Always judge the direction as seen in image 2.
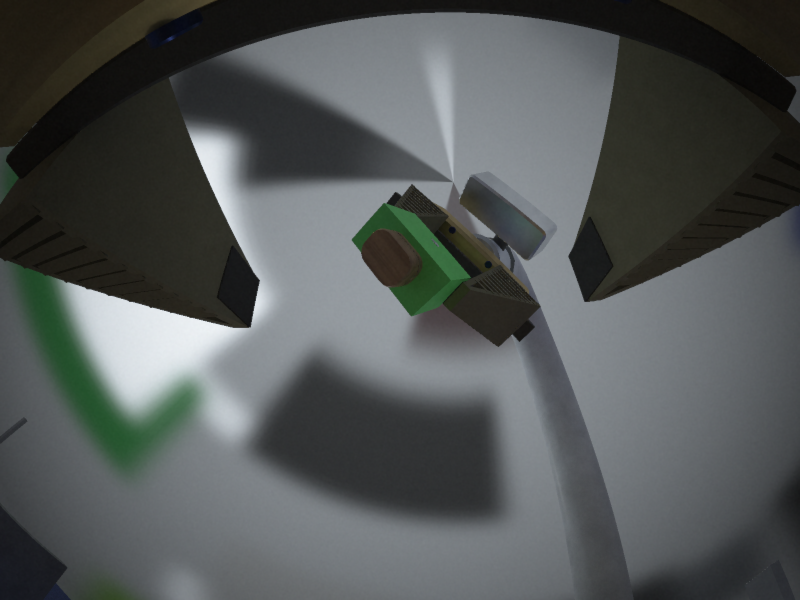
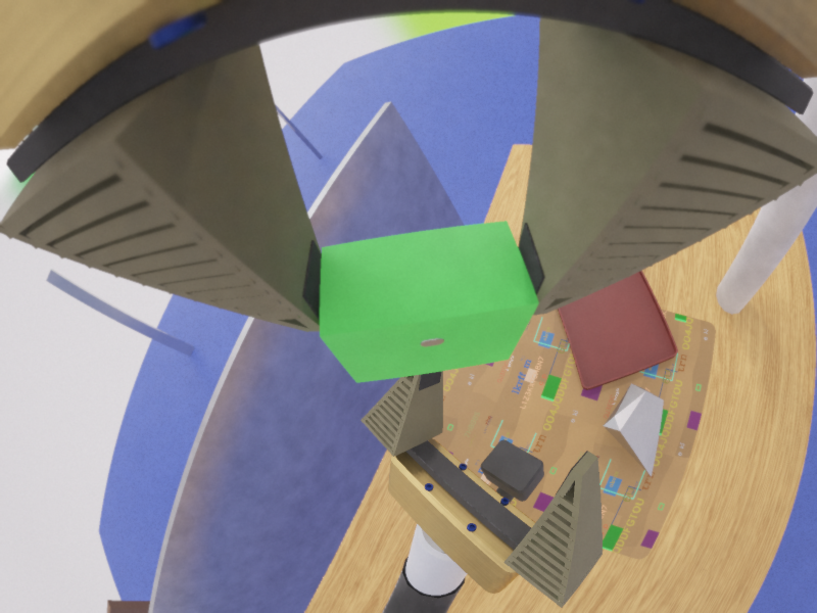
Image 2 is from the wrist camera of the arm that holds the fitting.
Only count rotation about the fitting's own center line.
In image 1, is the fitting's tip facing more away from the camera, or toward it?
toward
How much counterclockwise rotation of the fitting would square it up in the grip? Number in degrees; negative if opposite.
-5
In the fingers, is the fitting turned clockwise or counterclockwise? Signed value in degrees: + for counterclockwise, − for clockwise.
5
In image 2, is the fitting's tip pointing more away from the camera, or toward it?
away
